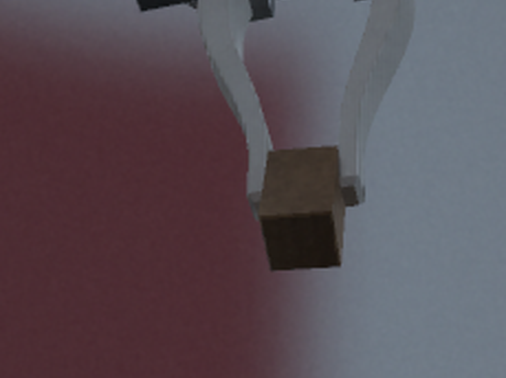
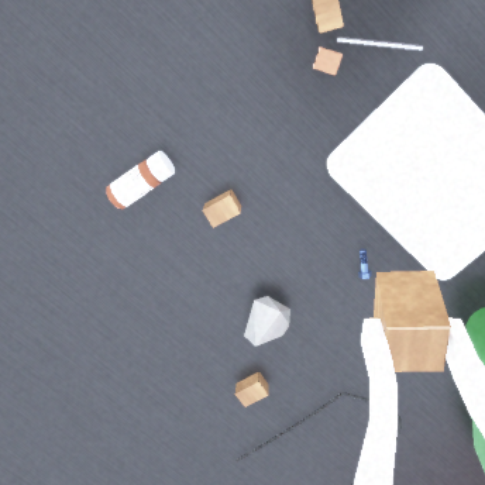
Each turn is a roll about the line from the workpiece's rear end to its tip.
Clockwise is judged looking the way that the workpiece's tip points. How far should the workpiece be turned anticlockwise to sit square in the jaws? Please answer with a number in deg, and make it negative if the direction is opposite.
-4
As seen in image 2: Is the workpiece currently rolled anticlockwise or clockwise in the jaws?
Anticlockwise
